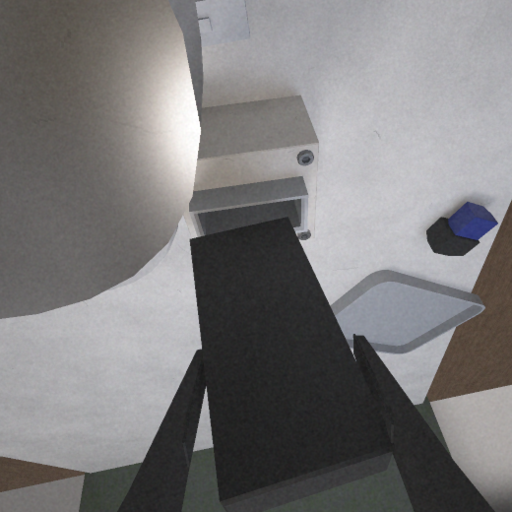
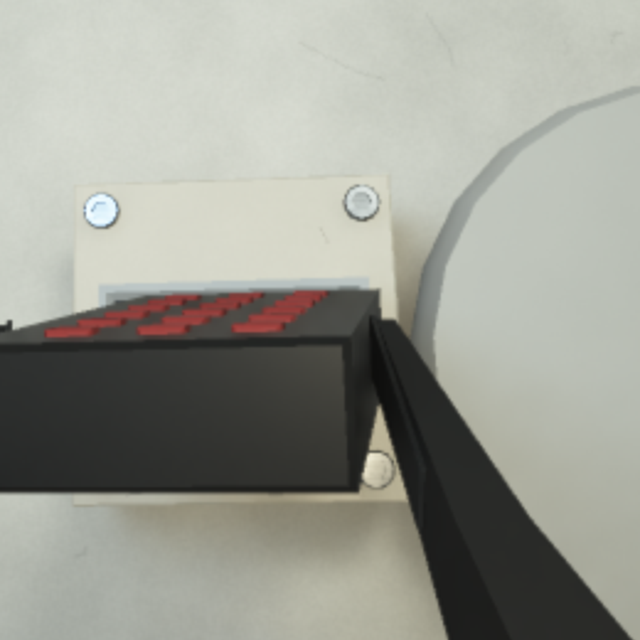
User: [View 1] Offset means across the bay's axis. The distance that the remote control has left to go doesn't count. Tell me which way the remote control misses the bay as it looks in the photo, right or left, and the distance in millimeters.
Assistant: Left, 5.1 millimeters
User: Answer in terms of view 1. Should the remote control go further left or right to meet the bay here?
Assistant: right
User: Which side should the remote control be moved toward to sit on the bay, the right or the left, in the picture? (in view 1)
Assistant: right
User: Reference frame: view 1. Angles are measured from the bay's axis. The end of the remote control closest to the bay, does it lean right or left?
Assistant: It leans left.
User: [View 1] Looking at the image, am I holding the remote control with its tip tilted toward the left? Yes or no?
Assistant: Yes
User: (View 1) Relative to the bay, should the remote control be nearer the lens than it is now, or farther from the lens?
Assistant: Nearer
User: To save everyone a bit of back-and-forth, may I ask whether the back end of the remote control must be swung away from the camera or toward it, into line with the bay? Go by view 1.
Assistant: Away
